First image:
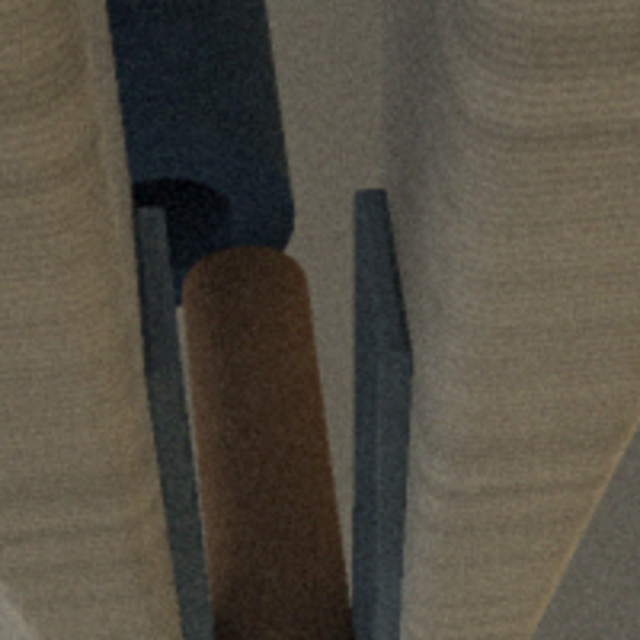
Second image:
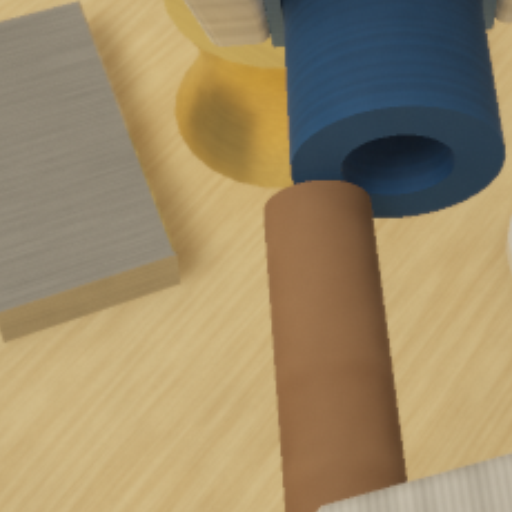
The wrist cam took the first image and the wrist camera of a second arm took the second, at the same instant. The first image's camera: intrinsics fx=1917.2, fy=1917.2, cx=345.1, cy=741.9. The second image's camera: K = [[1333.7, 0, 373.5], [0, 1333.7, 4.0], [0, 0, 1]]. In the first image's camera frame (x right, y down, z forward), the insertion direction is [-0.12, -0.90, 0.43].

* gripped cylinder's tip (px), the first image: [244, 289]
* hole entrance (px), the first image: [168, 225]
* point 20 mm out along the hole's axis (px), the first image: [191, 453]
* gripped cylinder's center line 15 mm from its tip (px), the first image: [263, 448]
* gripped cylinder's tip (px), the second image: [317, 208]
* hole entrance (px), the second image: [398, 165]
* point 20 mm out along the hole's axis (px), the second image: [421, 389]
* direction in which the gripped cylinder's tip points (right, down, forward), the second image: [-0.11, -0.78, 0.61]
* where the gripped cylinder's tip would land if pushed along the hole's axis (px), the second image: [317, 202]
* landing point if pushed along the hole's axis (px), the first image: [244, 284]

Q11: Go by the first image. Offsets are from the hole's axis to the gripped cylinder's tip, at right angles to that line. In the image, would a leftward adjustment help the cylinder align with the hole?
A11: Yes

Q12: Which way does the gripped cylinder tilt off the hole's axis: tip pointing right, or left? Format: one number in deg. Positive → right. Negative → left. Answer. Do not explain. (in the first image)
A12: 0.4

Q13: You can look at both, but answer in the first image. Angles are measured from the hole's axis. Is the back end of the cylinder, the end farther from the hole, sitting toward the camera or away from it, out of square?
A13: Toward the camera

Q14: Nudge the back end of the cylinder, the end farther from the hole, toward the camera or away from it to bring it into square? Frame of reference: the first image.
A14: Away from it

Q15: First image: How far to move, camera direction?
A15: 7 mm toward the camera.

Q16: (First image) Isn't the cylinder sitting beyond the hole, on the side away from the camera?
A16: Yes

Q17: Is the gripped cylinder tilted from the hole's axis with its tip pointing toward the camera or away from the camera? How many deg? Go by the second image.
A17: away, 0.4 deg
